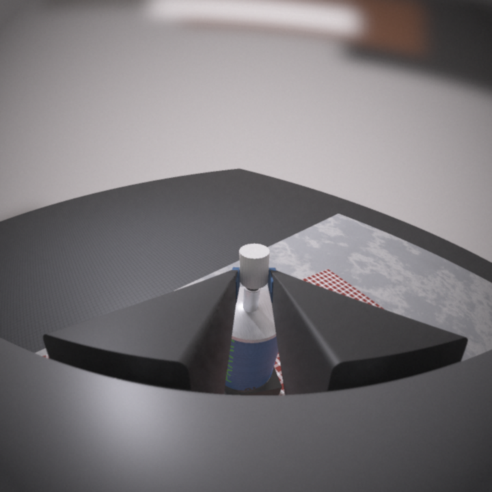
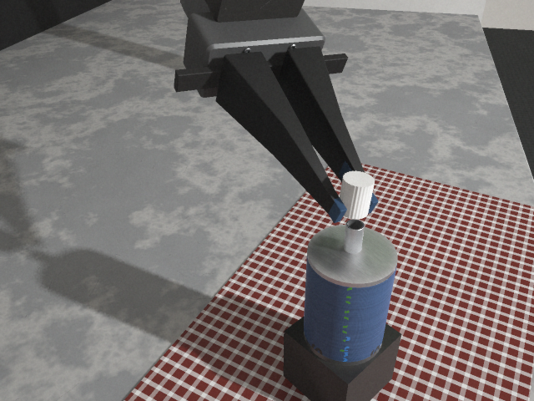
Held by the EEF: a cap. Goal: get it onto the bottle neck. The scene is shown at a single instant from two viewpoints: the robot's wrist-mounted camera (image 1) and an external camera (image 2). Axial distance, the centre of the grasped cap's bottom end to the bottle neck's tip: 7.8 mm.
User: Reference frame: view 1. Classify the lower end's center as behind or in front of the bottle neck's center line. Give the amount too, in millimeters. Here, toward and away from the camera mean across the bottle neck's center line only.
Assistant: 3.3 mm in front
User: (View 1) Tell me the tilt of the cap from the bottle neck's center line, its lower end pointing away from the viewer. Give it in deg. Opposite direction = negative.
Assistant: 0
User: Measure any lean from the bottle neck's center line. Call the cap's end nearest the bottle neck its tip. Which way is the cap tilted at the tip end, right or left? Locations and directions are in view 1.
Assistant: Right
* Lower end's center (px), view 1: [253, 280]
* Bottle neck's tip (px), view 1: [252, 287]
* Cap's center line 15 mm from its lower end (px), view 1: [254, 259]
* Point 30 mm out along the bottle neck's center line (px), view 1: [257, 246]
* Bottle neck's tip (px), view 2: [355, 224]
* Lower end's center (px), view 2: [352, 210]
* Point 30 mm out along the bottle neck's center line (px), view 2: [360, 180]
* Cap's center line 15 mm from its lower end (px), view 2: [357, 187]
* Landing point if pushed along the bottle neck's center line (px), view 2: [351, 221]
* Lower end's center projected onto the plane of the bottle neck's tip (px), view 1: [252, 290]
